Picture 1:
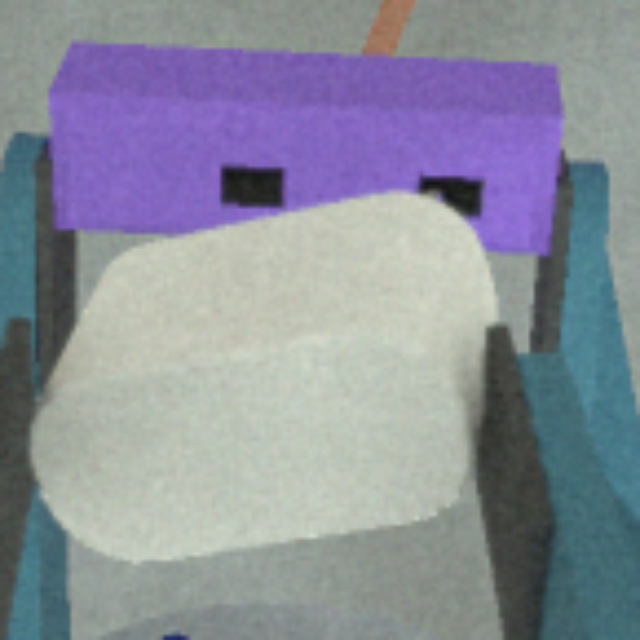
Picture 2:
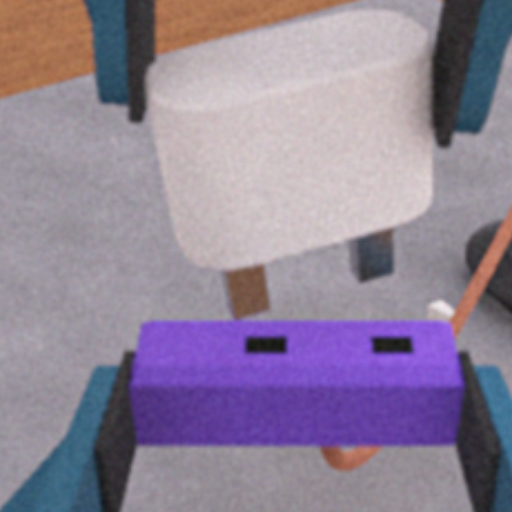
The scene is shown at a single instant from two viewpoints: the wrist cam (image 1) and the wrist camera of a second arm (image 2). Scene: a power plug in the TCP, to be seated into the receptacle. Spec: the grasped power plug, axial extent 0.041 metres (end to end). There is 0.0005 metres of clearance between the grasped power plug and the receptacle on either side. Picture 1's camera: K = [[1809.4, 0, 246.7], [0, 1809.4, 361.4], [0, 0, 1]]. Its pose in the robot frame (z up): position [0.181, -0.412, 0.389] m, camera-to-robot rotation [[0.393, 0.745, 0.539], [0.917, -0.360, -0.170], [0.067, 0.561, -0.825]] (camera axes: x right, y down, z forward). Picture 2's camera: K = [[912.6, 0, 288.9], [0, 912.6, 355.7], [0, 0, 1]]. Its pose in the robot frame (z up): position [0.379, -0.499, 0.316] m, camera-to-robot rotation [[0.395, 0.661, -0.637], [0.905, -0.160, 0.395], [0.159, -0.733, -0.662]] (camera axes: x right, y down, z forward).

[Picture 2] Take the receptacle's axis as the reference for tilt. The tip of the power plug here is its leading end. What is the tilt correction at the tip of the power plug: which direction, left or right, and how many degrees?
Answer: Left, 6°
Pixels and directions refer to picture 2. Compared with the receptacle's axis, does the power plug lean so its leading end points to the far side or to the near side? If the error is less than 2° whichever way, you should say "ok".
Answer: ok
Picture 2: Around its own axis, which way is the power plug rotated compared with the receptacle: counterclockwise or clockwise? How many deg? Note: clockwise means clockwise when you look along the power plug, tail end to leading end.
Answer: 19° counterclockwise
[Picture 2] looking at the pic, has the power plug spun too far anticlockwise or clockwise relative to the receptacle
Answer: anticlockwise
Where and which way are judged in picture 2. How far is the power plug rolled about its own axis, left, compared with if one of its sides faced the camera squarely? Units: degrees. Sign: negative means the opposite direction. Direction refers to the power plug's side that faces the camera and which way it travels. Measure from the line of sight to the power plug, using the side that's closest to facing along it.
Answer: -17
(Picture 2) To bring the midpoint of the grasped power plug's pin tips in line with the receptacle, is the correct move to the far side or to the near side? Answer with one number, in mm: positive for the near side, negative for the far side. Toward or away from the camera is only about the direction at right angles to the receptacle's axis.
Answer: 0.4
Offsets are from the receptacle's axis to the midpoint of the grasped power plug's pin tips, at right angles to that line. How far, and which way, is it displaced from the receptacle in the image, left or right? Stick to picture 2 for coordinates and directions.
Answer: 3.2 mm left
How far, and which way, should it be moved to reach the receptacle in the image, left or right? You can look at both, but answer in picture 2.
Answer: 3.2 mm right
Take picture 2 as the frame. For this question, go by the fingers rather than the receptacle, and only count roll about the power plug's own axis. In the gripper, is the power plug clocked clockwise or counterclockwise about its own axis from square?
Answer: counterclockwise
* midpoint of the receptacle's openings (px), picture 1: (351, 192)
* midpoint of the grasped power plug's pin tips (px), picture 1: (316, 232)
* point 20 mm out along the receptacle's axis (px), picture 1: (342, 280)
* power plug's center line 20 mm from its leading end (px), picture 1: (284, 330)
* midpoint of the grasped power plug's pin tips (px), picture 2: (311, 292)
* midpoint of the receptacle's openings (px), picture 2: (329, 344)
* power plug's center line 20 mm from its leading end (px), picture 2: (301, 187)
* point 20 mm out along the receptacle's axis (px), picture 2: (332, 248)
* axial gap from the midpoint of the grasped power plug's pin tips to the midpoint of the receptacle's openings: 10.9 mm
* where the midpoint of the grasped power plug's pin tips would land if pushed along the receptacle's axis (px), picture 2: (310, 343)
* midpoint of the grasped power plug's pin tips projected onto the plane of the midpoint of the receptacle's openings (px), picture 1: (322, 186)
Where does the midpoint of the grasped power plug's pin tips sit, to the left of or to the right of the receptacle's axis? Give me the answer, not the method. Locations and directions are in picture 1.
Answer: left
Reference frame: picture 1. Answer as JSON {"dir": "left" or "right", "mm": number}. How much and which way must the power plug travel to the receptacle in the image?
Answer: {"dir": "right", "mm": 3.3}
